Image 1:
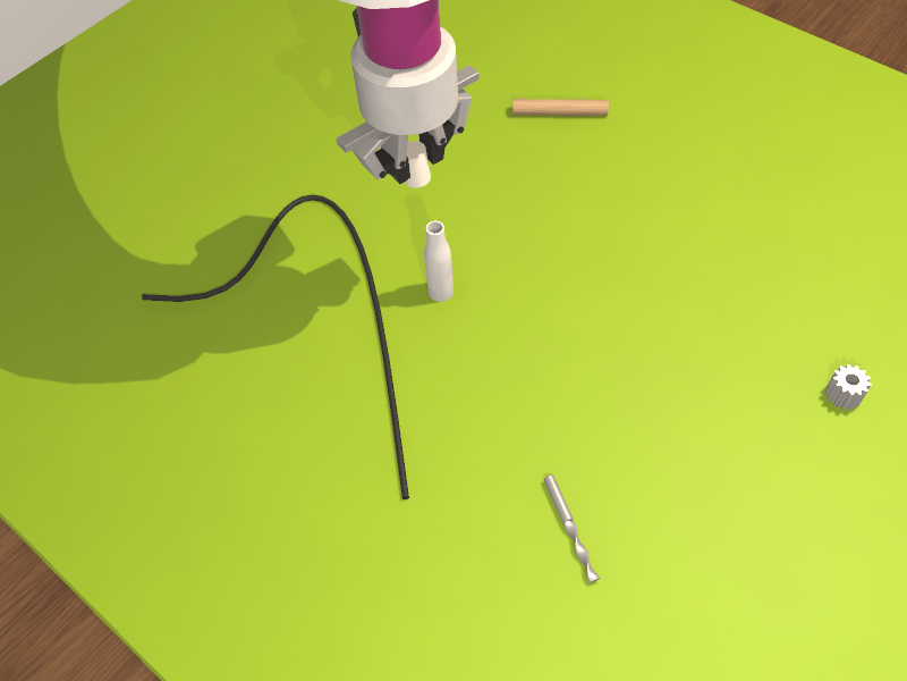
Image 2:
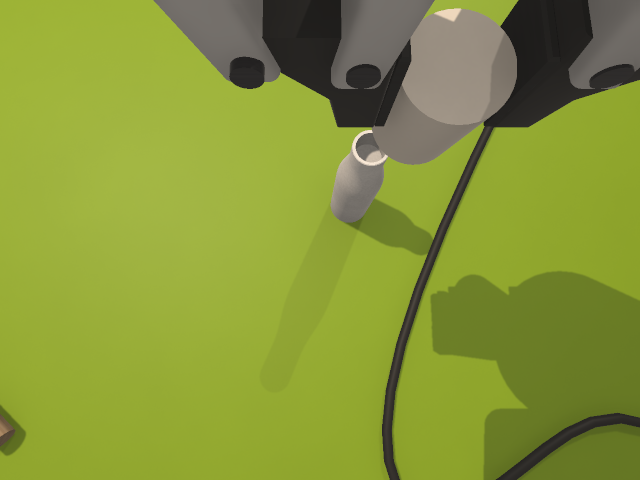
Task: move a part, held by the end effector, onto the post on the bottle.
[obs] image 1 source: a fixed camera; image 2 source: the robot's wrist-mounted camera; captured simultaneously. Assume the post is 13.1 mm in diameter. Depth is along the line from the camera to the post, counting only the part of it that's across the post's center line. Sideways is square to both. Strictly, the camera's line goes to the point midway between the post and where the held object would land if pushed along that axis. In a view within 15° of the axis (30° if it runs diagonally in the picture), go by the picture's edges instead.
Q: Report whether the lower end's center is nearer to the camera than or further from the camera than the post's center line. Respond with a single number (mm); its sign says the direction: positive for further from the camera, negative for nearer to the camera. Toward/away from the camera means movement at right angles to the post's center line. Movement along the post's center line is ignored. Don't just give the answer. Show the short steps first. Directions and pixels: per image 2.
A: Image 2: lower end at (412, 124), post at (371, 147)
Image 1: lower end at (417, 178), post at (434, 227)
Let g be the gap along the axis, d the offset away from image 2's camera, and s the offset to the right in image 2
s ≈ 7.3 mm
In image 2 it looks 7.7 mm out along the axis: 0.43 g + 0.9 d - 0.06 s = 7.7
In image 1 it looks 33.7 mm out along the axis: 0.66 g - 0.75 d - 0.09 s = 33.7
Solving: g = 40.4 mm, d = -10.3 mm
Final answer: -10.3
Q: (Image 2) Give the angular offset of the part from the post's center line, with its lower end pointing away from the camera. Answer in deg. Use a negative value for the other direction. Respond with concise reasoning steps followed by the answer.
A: If it were straight, the part would be seen about 31° from end-on
It's seen about 25° from end-on
Its top leans 31 - 25 = 6° nearer to the camera, so its lower end points further from the camera
Final answer: +6
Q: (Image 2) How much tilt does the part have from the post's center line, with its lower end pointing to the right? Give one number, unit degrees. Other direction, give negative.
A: -3
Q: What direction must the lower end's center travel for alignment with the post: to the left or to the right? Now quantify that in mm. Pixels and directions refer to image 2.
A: left, 7.3 mm
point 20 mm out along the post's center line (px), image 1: (433, 208)
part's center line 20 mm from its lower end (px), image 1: (412, 155)
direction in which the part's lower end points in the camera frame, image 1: [0.13, 0.63, 0.77]
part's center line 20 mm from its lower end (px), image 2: (446, 80)
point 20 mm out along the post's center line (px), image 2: (382, 118)
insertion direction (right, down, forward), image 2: [0.00, 0.17, 0.99]
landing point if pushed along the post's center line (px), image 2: (378, 182)
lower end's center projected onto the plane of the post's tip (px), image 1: (422, 218)
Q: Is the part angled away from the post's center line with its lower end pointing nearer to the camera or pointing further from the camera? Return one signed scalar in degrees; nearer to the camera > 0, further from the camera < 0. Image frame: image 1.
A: +6
